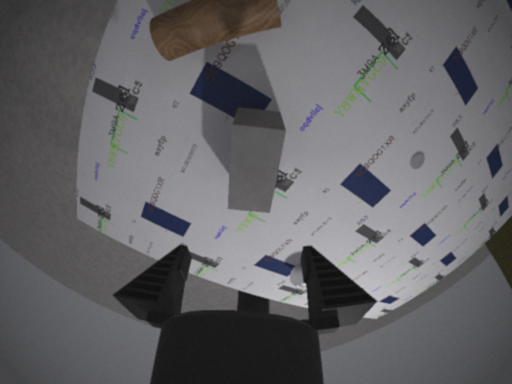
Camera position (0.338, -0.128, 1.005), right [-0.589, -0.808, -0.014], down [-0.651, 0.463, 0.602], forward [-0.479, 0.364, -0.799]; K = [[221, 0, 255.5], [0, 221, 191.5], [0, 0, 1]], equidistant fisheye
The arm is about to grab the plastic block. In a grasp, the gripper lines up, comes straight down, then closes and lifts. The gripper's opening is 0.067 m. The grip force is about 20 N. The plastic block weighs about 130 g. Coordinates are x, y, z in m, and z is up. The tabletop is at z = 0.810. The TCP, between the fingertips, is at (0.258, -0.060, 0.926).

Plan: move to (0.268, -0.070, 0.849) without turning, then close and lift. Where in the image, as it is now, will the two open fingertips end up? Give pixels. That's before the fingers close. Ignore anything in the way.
(212, 166) and (293, 165)

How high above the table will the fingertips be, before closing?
0.039 m

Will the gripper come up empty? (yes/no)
no

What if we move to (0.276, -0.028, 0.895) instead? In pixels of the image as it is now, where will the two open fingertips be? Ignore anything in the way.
(156, 219) and (243, 221)

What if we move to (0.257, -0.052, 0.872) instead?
(199, 202) and (283, 202)

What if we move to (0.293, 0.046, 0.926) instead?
(89, 263) and (151, 274)

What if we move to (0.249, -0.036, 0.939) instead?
(173, 285) and (276, 289)

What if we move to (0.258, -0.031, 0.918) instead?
(166, 256) and (261, 259)

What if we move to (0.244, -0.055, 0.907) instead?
(206, 244) and (301, 244)

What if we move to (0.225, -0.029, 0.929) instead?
(195, 290) and (285, 292)

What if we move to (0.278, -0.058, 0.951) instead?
(149, 270) and (285, 276)
